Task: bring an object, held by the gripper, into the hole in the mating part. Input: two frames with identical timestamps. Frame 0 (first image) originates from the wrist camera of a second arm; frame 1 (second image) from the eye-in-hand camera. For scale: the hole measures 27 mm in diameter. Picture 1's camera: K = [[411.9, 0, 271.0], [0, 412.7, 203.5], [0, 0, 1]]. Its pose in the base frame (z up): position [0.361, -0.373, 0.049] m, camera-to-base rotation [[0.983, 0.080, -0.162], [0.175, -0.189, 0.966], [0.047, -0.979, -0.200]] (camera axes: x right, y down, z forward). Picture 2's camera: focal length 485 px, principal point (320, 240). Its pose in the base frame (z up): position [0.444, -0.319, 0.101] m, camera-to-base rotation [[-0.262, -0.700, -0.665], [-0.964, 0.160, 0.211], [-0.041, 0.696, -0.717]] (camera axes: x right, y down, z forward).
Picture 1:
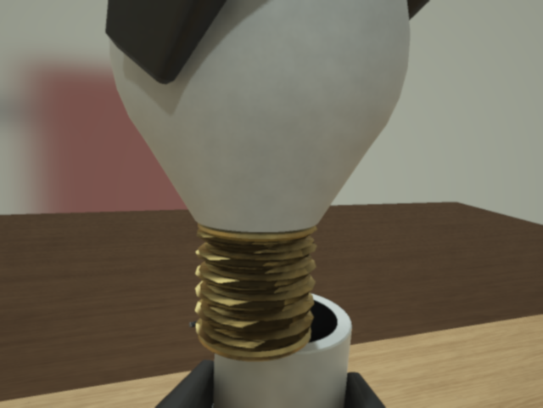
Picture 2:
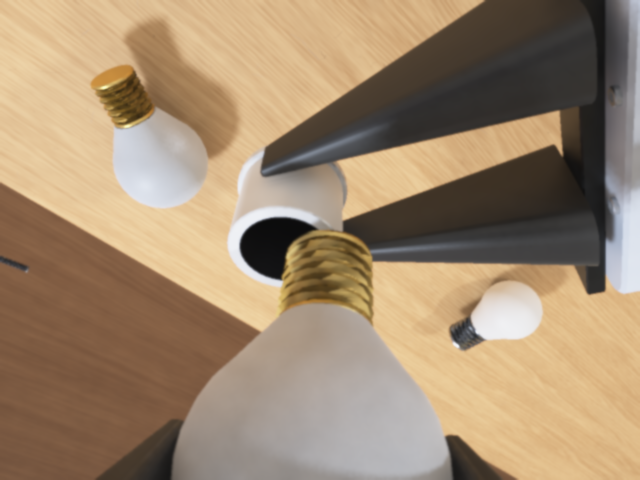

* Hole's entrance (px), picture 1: (283, 315)
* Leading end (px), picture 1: (254, 333)
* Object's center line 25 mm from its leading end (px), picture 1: (256, 223)
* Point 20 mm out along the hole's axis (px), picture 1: (288, 238)
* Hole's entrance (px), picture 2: (284, 250)
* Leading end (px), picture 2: (329, 258)
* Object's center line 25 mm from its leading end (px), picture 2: (323, 330)
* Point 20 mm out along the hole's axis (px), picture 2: (277, 304)
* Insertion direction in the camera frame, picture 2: [0.04, -0.69, 0.72]
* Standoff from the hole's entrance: 1.0 mm
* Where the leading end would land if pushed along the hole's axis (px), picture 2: (329, 255)
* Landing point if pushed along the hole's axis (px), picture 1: (254, 337)
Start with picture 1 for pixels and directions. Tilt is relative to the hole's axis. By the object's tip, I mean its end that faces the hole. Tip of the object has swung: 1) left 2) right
2
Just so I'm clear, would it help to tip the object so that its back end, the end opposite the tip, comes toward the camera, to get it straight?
Yes
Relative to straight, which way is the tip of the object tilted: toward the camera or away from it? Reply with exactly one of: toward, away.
toward
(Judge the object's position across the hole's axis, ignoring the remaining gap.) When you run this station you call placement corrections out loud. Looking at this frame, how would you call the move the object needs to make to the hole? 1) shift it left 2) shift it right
2
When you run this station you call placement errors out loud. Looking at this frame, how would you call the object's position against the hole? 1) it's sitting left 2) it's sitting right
1
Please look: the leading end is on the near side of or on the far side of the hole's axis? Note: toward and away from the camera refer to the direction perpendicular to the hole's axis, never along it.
Near side
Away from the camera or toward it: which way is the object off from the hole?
toward
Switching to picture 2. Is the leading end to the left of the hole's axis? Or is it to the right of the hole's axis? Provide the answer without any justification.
Right
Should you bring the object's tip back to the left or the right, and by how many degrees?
The left, 2°
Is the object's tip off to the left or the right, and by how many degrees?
The right, 2°
